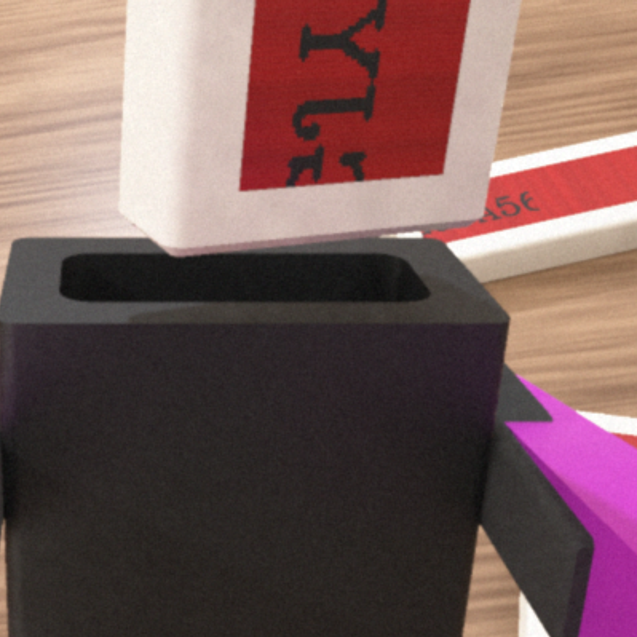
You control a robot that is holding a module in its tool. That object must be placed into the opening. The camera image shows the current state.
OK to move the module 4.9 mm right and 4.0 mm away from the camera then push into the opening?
No. That move goes the wrong way. Roll the module 21° clockwise, as seen from its back end. Shift the module 4.9 mm left and 4.0 mm away from the camera. Then slide it straight in.
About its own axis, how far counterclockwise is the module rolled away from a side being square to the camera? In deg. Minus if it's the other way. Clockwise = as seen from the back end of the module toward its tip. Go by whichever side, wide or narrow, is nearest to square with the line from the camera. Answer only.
32
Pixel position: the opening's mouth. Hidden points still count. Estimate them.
(239, 276)
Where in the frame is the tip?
(301, 224)
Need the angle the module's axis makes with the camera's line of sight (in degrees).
73°
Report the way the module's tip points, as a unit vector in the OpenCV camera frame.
[-0.03, 0.90, 0.43]
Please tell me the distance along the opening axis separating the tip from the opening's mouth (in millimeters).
6.1 mm
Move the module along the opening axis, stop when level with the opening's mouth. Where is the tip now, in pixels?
(296, 294)
